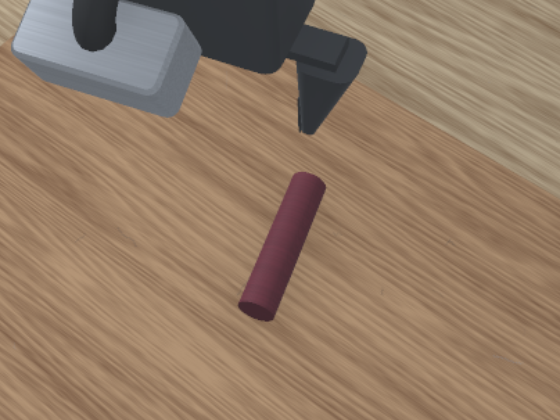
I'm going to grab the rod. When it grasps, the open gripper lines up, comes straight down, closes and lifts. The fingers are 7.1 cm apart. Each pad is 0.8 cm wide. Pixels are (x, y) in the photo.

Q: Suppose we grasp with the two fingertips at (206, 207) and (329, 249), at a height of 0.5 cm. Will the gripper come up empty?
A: No.
